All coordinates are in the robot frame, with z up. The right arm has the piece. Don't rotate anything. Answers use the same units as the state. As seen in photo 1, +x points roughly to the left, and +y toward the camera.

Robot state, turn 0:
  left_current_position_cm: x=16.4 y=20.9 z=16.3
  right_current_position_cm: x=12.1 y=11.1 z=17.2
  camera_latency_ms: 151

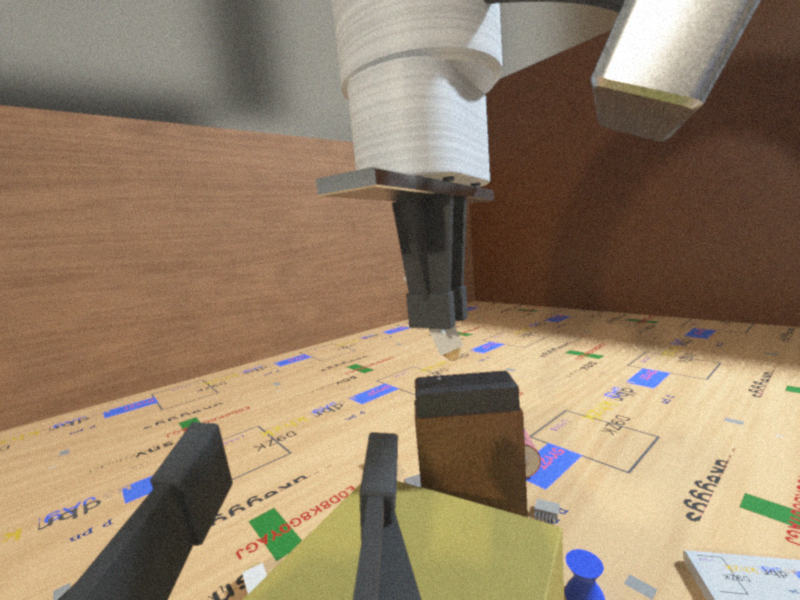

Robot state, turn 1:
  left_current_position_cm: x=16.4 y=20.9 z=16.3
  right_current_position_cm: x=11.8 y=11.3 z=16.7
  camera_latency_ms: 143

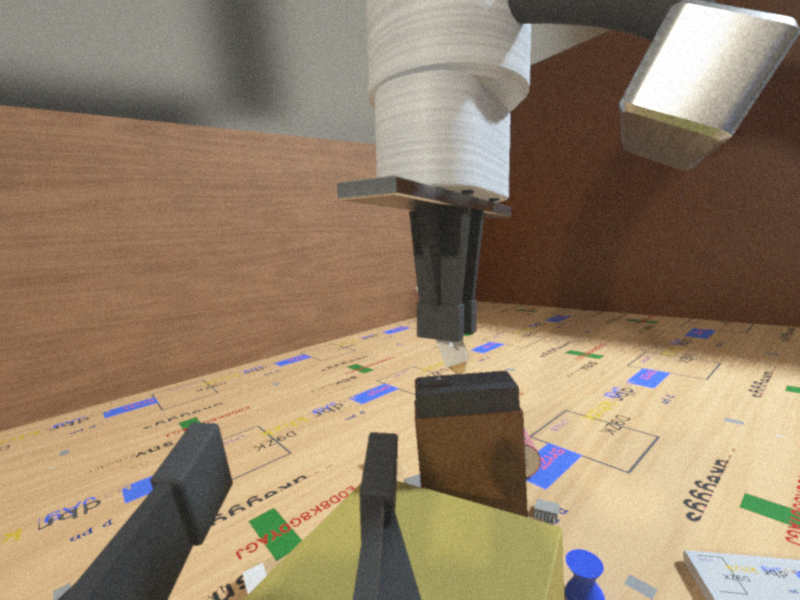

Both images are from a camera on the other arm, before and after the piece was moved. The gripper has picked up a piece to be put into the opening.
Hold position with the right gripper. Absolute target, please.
x=11.8 y=11.3 z=16.7
